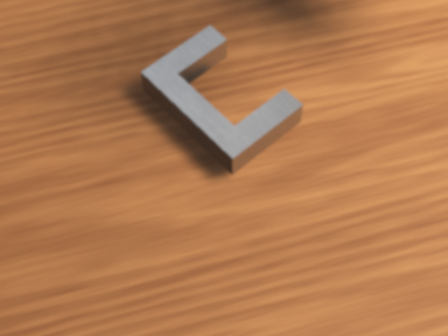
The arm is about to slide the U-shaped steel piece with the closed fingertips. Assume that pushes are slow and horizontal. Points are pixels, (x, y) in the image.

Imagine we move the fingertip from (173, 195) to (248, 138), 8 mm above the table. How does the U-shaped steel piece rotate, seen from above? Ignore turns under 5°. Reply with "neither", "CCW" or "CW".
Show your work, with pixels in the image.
In the image, it goes mostly right.
The center of mass is at (212, 102).
The push's line passes below the center of mass.
Pushing right, below the center of mass, turns it counterclockwise.
Answer: CCW
